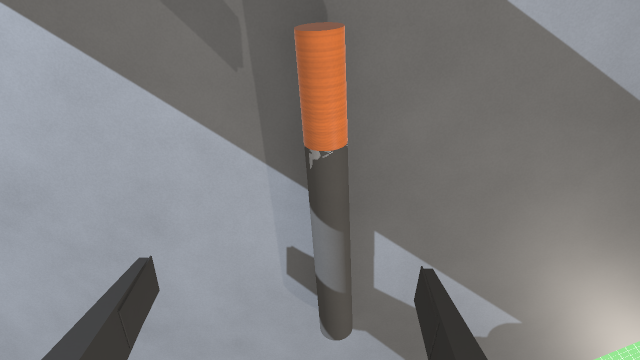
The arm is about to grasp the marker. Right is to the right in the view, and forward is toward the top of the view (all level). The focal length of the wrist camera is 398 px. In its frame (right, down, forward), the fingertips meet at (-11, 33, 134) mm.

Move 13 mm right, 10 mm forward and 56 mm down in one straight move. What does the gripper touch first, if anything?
The table

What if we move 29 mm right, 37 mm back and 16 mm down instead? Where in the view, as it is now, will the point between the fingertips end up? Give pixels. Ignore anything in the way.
(364, 318)
